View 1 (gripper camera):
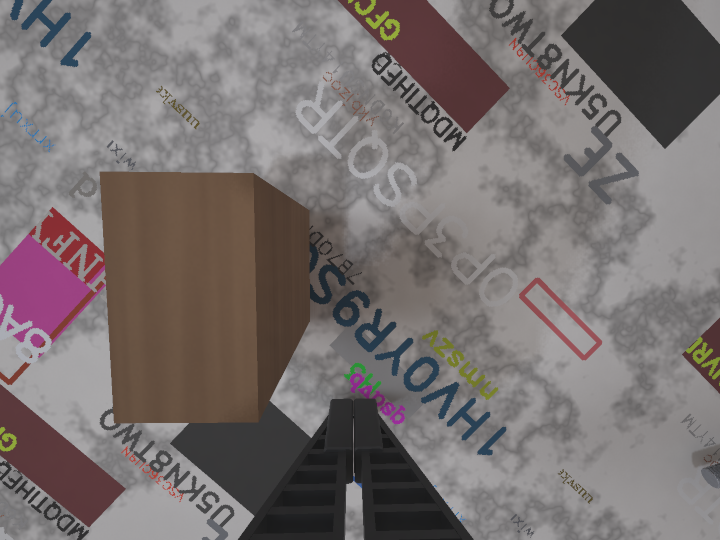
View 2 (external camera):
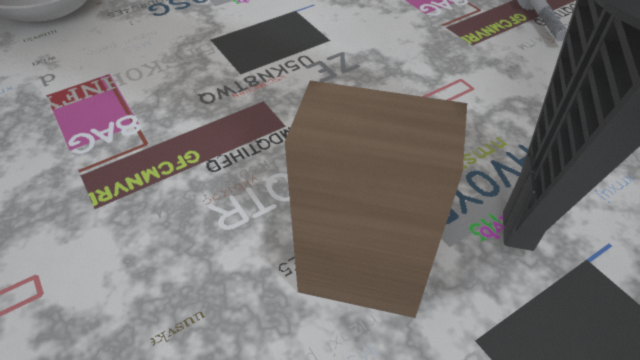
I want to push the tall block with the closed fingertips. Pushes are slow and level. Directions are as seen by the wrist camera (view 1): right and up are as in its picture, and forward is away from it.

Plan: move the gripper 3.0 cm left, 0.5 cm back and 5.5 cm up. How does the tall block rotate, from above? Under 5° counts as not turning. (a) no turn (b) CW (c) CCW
a

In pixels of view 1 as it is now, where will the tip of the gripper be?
(279, 281)

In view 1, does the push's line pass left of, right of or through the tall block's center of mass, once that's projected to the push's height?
Through it
